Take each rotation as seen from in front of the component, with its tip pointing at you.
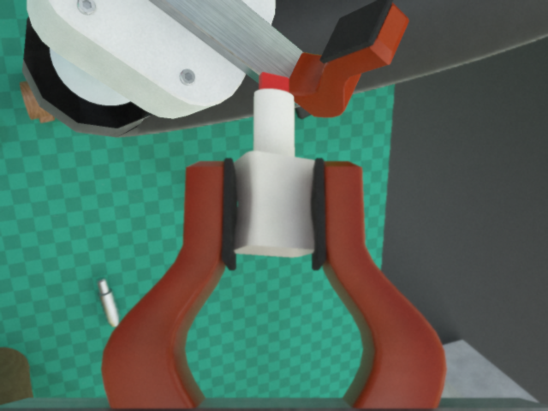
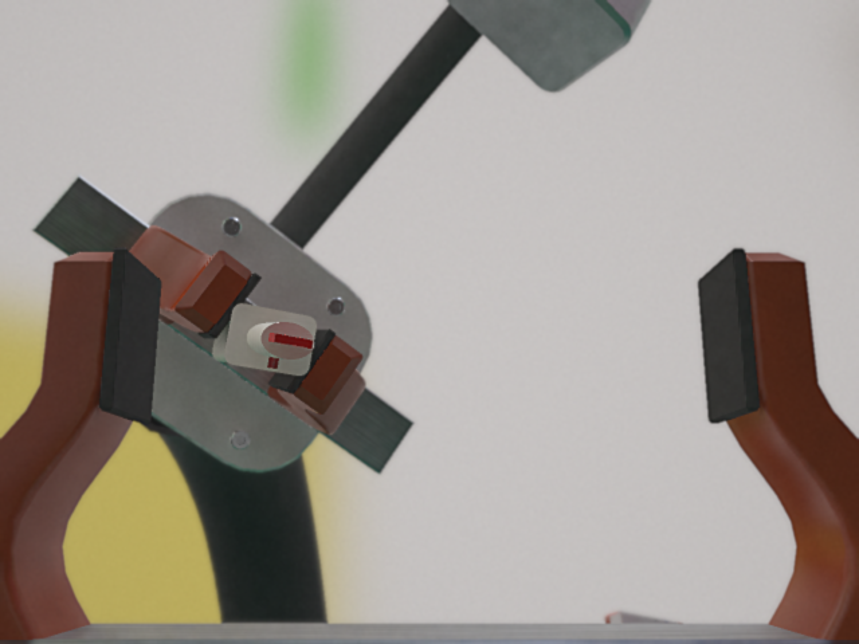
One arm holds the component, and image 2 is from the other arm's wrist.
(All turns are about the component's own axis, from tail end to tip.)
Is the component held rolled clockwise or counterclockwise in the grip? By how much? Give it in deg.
25.8° counterclockwise
